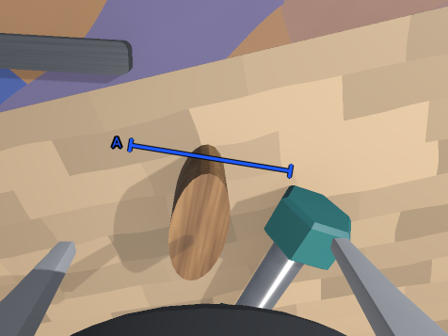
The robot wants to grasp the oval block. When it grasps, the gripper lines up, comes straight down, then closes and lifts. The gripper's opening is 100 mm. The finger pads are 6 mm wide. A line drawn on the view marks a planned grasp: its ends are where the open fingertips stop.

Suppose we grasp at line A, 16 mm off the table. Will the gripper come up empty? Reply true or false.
true
